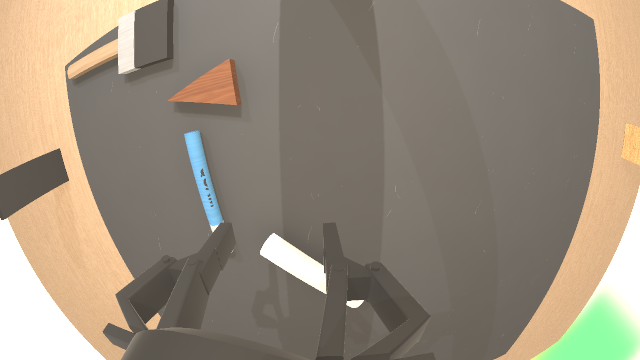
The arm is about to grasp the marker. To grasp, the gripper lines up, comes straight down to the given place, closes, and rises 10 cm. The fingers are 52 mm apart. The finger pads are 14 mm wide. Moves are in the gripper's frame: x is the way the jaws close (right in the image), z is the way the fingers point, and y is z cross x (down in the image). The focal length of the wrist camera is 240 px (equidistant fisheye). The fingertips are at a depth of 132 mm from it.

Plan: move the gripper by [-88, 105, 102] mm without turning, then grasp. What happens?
The fingers miss it, and close on air.
